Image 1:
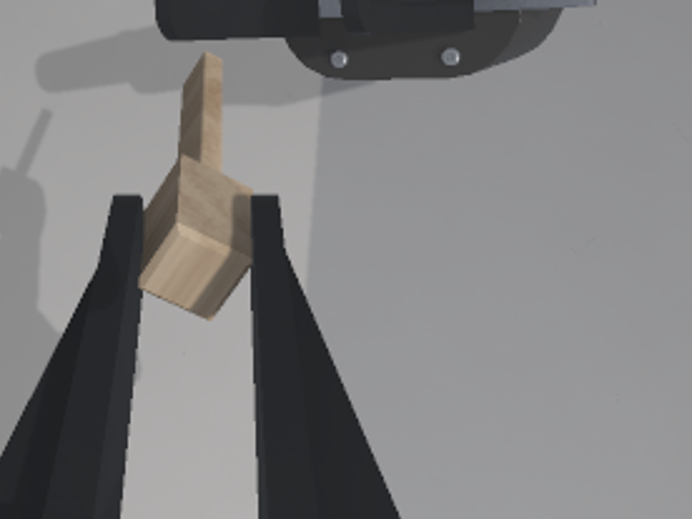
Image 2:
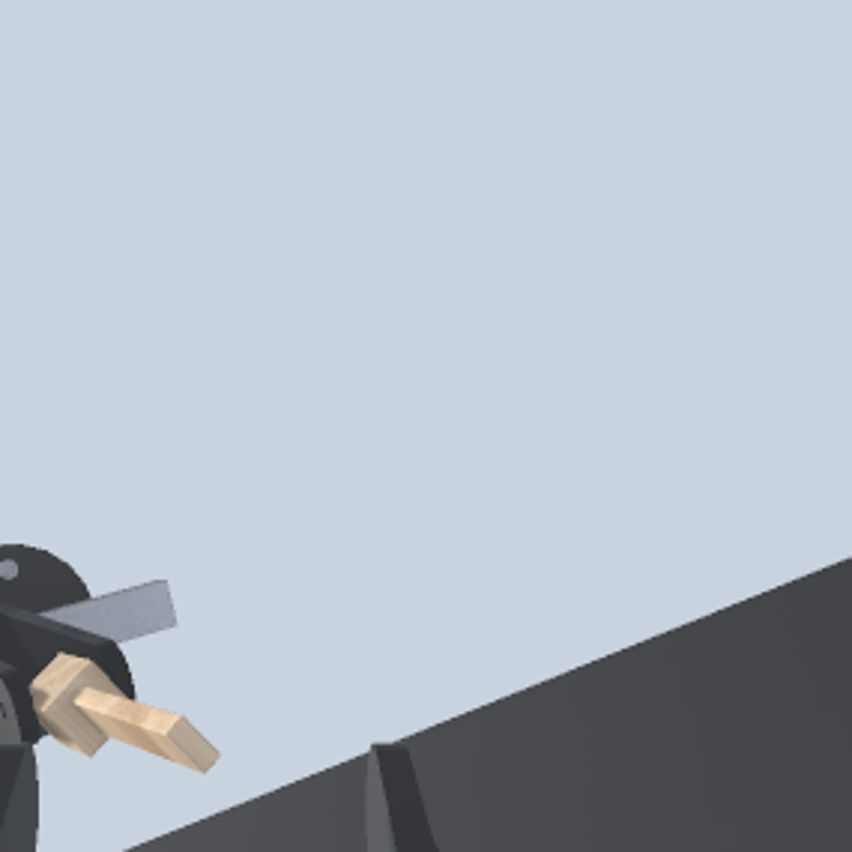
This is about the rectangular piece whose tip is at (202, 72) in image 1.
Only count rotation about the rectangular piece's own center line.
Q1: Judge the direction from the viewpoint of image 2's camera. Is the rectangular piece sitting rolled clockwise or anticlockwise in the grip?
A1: Anticlockwise
